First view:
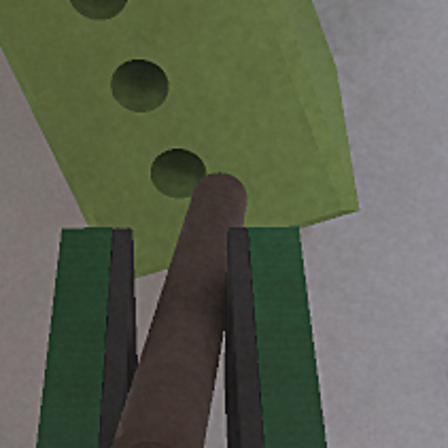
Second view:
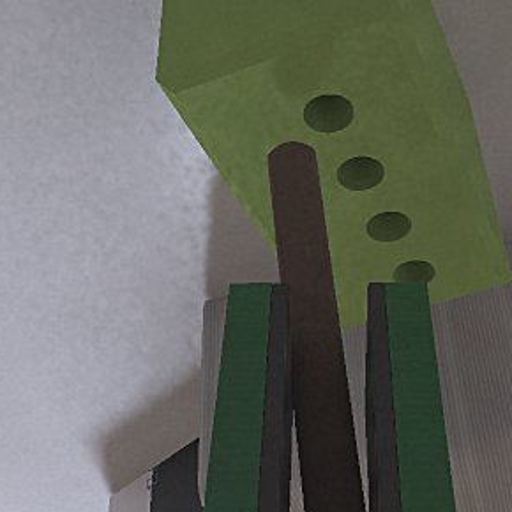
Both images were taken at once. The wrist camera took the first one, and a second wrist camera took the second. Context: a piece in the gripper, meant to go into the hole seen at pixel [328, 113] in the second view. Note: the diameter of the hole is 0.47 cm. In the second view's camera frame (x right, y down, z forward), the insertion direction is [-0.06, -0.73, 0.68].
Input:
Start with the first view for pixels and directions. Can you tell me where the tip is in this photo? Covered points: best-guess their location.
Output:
(220, 196)
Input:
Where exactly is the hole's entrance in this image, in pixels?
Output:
(178, 173)
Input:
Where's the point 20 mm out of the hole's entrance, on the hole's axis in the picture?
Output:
(162, 311)
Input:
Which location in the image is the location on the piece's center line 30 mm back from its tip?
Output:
(177, 369)
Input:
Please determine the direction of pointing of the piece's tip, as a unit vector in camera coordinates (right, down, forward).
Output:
[0.11, -0.28, 0.95]
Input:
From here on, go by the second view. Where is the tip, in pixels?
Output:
(291, 152)
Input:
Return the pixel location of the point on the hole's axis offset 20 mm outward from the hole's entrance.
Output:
(344, 283)
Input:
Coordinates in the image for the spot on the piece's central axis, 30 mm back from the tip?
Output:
(331, 484)
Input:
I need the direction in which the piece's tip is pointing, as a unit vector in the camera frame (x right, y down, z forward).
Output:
[-0.12, -0.84, 0.54]
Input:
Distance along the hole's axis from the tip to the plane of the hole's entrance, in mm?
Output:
4 mm
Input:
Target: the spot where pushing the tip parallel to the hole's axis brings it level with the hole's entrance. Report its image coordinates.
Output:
(289, 119)
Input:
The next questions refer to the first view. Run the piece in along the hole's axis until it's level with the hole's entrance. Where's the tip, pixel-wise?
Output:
(221, 170)
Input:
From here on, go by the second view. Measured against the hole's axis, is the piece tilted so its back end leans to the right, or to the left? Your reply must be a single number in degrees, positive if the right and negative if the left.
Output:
3
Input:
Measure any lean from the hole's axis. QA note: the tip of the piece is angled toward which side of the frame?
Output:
Left
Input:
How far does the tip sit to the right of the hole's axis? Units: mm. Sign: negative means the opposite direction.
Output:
-4
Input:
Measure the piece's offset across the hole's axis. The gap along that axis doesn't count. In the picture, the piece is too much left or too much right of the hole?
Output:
Too much left
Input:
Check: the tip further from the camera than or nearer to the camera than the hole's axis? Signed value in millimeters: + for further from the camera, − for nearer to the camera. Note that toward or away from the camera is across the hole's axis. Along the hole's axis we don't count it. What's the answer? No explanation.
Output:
0
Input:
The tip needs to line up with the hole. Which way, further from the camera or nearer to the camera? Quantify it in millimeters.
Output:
0 mm
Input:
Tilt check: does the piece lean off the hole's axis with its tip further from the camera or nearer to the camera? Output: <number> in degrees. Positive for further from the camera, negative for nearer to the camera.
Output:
-11
